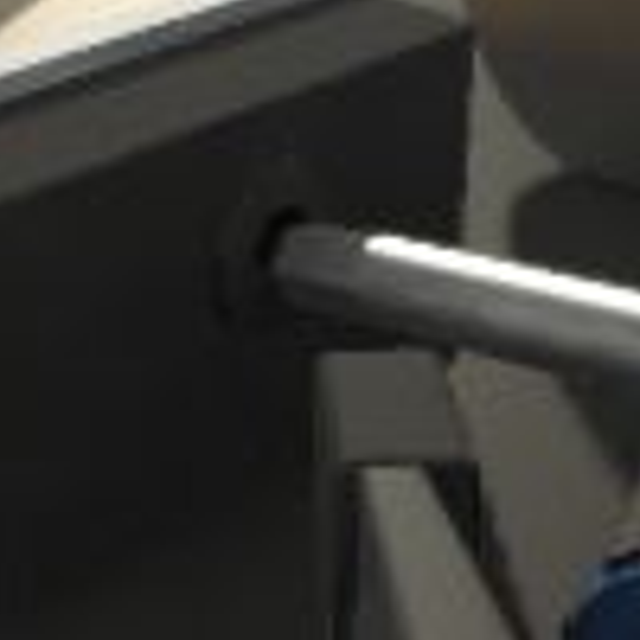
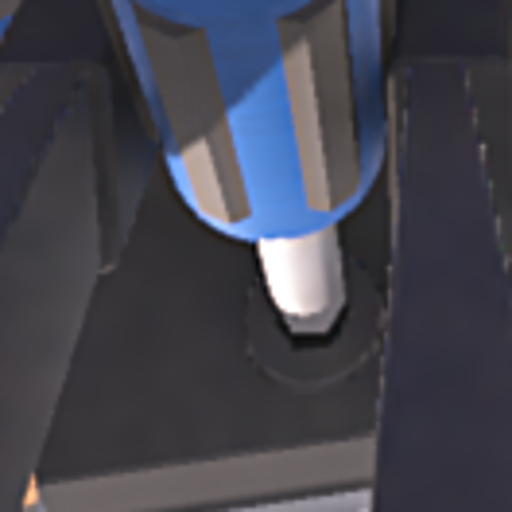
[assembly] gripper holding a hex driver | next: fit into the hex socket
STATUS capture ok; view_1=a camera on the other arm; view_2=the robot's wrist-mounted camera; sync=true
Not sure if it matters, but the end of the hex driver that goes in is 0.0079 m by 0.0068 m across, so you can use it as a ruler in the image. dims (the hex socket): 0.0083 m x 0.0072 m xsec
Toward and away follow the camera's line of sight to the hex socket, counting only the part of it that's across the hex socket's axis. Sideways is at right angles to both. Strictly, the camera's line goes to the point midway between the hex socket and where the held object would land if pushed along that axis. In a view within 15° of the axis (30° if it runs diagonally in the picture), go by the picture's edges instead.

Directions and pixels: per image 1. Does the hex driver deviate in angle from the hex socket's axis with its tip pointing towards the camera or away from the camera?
away
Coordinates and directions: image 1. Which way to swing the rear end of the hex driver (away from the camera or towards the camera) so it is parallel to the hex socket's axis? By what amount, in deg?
away, 5°
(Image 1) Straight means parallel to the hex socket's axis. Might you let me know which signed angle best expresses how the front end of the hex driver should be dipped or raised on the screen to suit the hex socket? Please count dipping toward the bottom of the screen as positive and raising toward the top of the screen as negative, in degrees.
-8°
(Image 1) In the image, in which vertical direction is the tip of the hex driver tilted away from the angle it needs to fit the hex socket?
Down
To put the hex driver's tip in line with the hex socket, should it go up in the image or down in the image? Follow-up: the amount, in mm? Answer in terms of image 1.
up, 0.5 mm
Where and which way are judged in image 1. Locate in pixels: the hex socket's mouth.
[283, 248]
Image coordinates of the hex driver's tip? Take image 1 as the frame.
[297, 261]
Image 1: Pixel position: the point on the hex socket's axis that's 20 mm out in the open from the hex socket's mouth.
[455, 324]
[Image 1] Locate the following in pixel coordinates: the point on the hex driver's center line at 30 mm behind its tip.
[568, 327]
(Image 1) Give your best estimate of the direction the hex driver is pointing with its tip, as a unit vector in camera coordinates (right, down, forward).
[-0.69, -0.09, 0.71]
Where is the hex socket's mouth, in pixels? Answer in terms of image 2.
[312, 313]
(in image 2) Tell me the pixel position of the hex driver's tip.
[310, 301]
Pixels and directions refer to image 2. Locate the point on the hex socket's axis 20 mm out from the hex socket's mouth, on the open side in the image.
[300, 234]
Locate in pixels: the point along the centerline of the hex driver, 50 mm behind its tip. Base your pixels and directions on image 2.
[282, 155]
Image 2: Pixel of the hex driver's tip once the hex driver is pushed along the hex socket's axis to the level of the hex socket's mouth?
[311, 308]
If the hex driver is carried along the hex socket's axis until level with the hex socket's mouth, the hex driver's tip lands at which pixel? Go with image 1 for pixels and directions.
[283, 255]
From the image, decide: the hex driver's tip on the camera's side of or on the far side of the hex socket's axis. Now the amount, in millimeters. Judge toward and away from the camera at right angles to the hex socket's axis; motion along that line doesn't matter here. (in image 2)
far side, 0.7 mm
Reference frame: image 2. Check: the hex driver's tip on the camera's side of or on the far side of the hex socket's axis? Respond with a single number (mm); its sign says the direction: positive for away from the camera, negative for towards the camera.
0.7
